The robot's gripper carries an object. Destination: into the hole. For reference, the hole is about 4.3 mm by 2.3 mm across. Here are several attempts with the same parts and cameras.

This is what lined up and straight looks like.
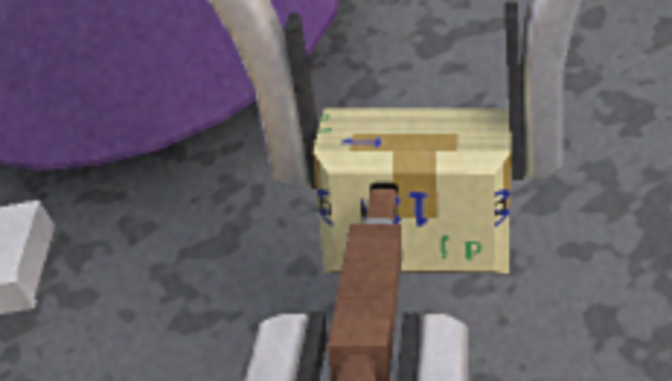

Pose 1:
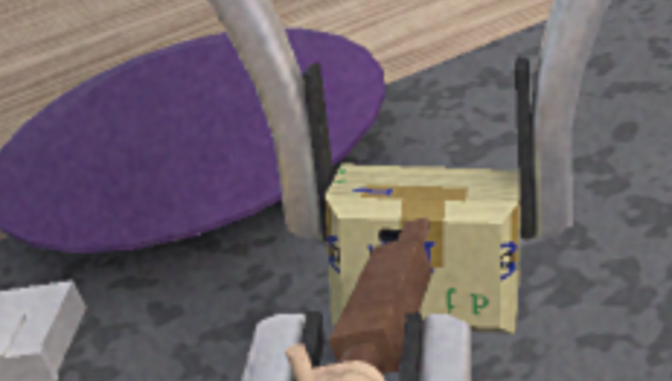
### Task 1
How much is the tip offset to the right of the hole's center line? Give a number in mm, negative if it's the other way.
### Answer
+3.2

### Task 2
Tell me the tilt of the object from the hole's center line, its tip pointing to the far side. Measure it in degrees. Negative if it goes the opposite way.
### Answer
-0.9
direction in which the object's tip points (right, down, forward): [0.15, -0.39, 0.91]

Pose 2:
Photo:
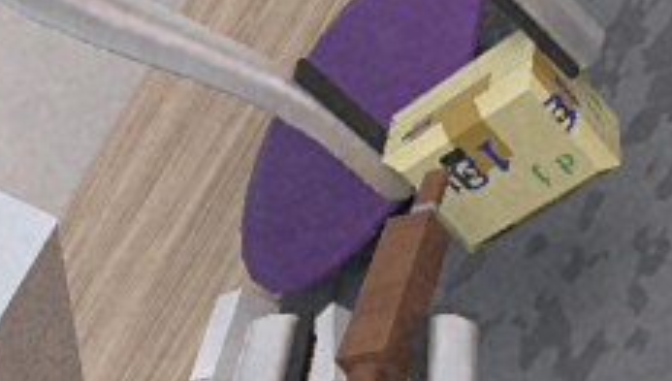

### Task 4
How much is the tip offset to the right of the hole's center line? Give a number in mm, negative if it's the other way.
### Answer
-1.9

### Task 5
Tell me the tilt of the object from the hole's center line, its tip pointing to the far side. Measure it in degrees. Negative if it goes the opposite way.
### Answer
-6.1
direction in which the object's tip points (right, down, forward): [0.21, -0.64, 0.74]

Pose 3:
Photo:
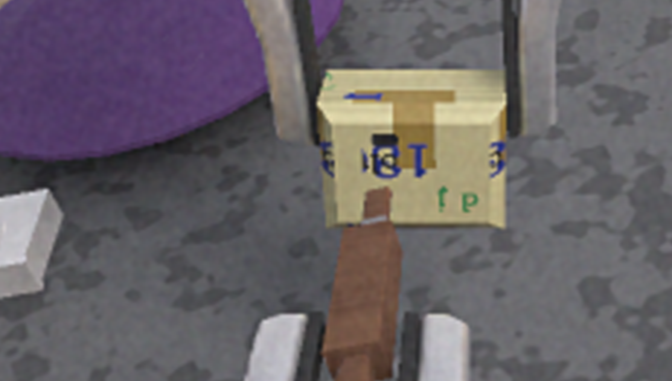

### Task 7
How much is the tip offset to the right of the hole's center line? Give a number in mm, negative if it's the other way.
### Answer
+0.6

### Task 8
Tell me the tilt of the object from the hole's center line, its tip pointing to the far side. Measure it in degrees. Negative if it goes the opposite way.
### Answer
-3.5
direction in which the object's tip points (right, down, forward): [0.02, -0.54, 0.84]

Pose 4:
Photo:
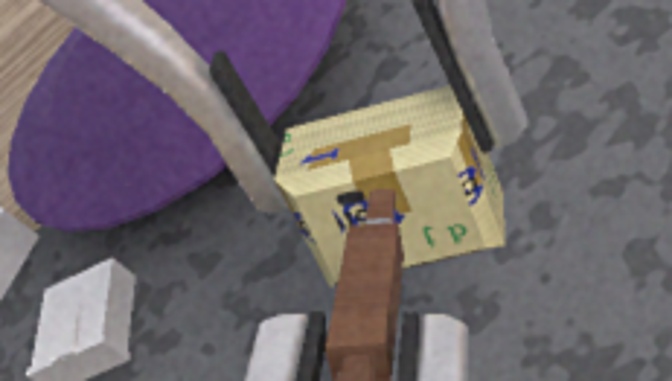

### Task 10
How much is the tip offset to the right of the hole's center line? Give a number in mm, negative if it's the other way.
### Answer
+4.7

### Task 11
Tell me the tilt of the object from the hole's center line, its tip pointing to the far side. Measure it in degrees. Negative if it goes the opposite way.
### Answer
+4.2
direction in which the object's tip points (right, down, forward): [0.03, -0.54, 0.84]

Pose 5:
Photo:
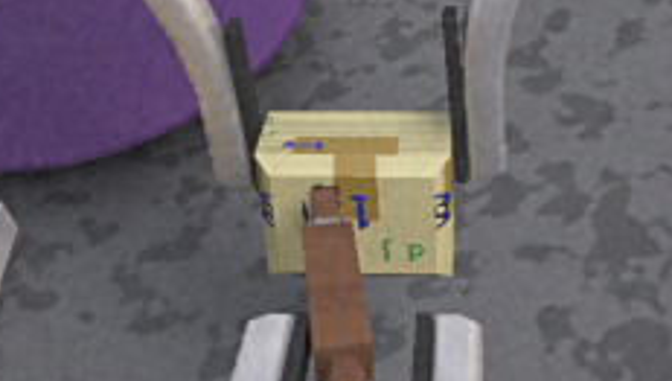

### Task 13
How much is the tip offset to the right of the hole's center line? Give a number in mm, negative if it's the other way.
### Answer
-0.3
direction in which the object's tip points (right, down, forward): [-0.16, -0.54, 0.82]

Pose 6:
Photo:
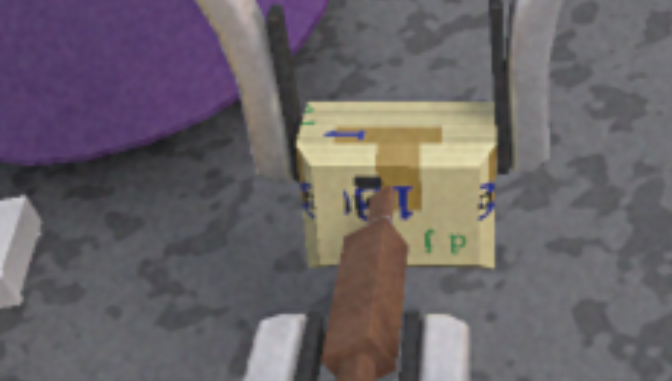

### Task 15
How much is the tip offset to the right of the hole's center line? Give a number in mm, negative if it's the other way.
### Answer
+2.6

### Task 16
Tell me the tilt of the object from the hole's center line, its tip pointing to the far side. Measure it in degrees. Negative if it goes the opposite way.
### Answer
0.0
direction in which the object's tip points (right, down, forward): [0.03, -0.54, 0.84]

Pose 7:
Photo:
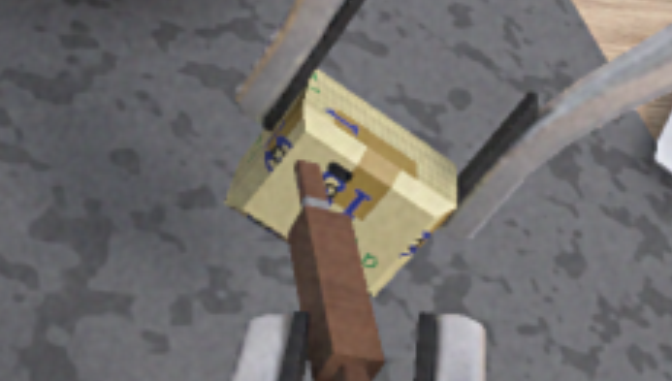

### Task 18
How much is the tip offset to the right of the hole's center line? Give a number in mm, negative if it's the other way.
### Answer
-5.0

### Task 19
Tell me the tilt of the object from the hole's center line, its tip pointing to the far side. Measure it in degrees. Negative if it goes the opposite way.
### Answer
-9.1
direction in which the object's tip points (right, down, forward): [-0.22, -0.67, 0.71]
